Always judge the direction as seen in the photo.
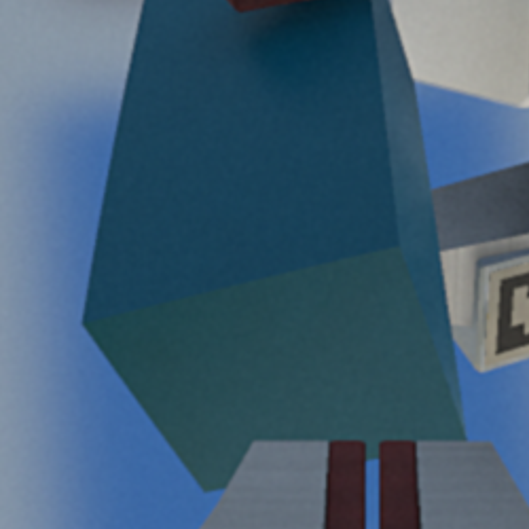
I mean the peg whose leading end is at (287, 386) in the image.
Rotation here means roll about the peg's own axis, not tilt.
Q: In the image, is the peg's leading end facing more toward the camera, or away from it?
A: toward

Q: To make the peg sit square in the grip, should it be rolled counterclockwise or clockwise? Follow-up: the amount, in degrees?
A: clockwise, 14.0°
